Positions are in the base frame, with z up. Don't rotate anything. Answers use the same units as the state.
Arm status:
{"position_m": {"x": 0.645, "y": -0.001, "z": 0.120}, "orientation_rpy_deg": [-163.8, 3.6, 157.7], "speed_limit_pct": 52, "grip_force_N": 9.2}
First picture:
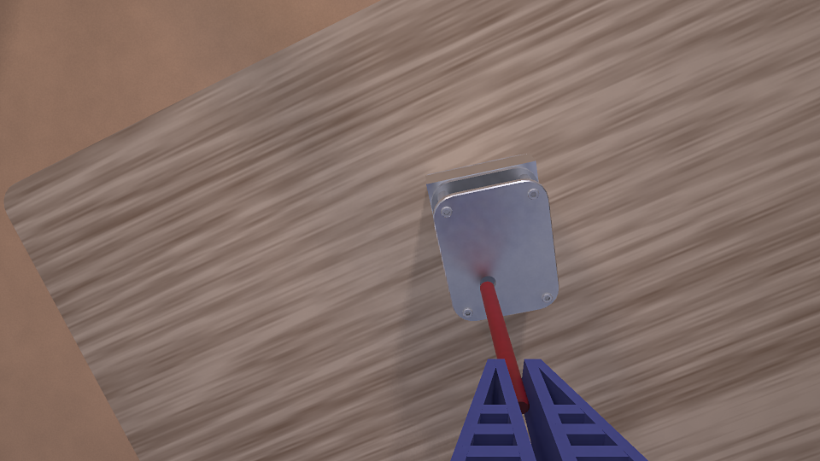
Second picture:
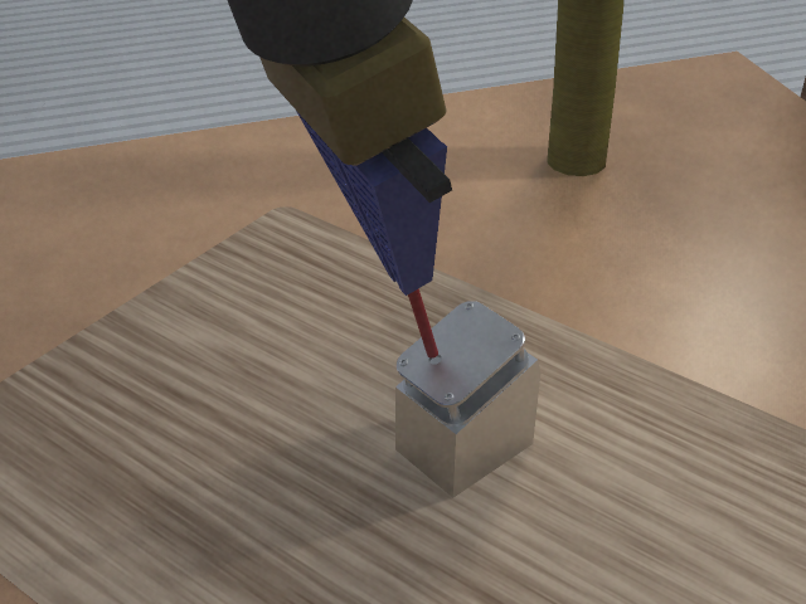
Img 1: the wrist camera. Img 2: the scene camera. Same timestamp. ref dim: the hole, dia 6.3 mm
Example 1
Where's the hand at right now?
{"x": 0.645, "y": -0.001, "z": 0.120}
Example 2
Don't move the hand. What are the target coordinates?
{"x": 0.645, "y": -0.001, "z": 0.120}
